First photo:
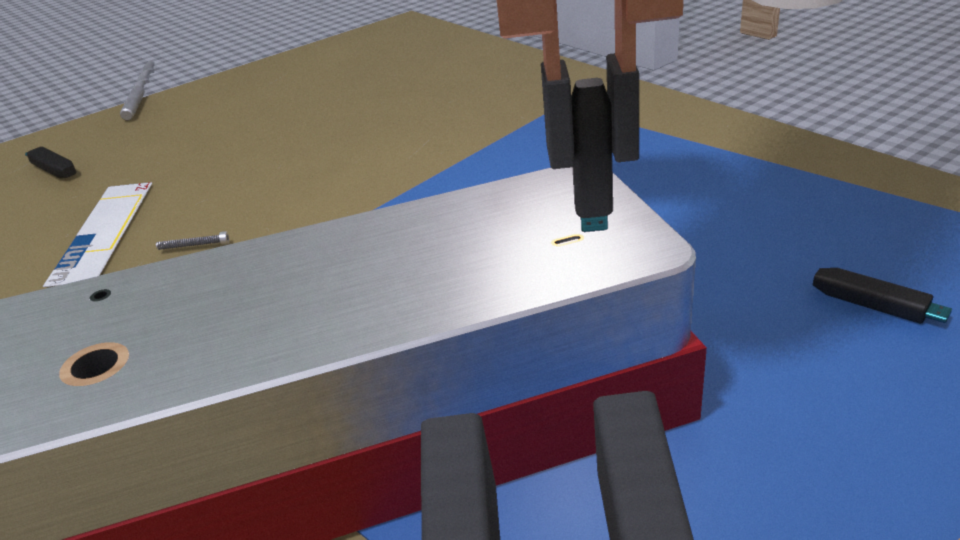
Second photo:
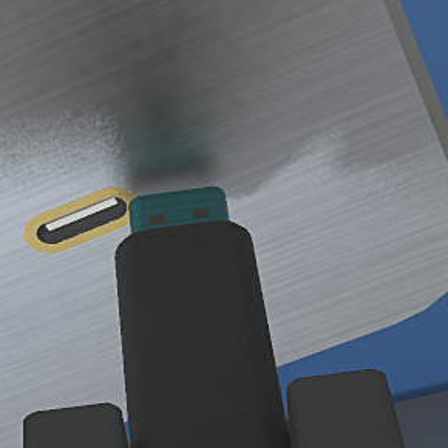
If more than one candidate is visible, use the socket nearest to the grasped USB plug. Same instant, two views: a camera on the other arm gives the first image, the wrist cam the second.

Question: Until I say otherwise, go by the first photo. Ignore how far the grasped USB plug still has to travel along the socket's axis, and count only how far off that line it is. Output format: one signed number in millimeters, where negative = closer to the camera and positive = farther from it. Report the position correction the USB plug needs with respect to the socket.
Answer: -3
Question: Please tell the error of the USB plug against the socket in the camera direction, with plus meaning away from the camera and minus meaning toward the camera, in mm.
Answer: +3 mm
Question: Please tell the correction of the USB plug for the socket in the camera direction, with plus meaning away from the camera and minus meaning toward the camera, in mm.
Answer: -3 mm
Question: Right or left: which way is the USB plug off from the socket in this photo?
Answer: It's off to the right.
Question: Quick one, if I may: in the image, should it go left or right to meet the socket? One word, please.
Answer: left
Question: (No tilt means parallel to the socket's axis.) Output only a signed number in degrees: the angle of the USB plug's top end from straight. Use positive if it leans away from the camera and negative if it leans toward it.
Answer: -2
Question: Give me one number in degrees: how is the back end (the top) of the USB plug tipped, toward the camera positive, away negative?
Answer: +2°
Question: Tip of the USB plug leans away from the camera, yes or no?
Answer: Yes
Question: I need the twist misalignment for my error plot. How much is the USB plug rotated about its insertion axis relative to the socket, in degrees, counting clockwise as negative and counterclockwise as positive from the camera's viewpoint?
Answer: -18°
